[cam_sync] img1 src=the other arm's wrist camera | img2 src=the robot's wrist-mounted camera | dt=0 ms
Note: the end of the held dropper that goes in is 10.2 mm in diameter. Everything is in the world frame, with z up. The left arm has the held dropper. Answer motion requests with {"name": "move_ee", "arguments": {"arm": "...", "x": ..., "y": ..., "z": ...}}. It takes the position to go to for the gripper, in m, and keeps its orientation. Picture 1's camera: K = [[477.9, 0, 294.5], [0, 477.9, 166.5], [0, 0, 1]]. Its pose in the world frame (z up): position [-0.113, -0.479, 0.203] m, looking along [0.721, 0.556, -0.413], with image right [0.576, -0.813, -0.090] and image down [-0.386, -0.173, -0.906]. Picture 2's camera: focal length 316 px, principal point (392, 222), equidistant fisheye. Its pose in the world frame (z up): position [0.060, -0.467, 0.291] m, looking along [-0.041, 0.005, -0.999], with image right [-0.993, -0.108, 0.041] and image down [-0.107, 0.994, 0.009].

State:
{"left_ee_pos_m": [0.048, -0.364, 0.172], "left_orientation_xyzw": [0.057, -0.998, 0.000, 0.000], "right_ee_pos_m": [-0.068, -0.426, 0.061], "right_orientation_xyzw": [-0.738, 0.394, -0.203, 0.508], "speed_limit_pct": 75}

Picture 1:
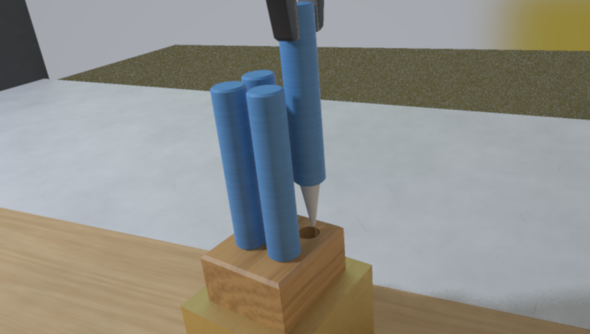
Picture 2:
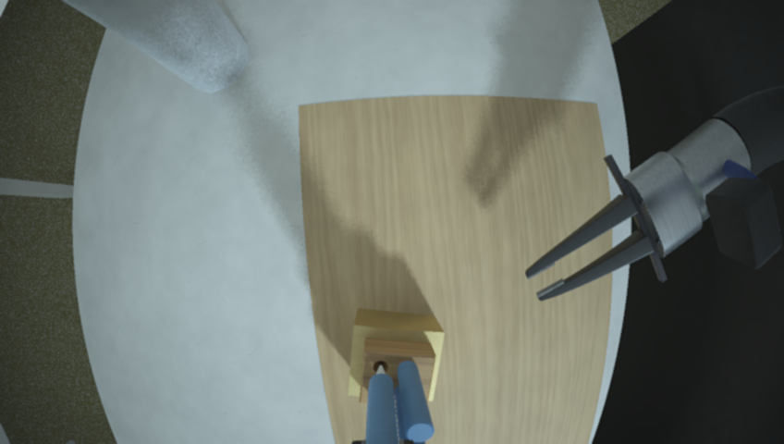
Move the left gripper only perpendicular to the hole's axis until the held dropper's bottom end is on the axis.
{"name": "move_ee", "arguments": {"arm": "left", "x": 0.048, "y": -0.361, "z": 0.172}}
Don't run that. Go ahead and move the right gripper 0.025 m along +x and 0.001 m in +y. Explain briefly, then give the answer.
Now at [-0.068, -0.426, 0.061]
Move by [0.025, 0.001, 0.000]
x: -0.068 + 0.025 = -0.043
y: -0.426 + 0.001 = -0.425
z: 0.061 + 0.000 = 0.061
Answer: {"name": "move_ee", "arguments": {"arm": "right", "x": -0.043, "y": -0.425, "z": 0.061}}
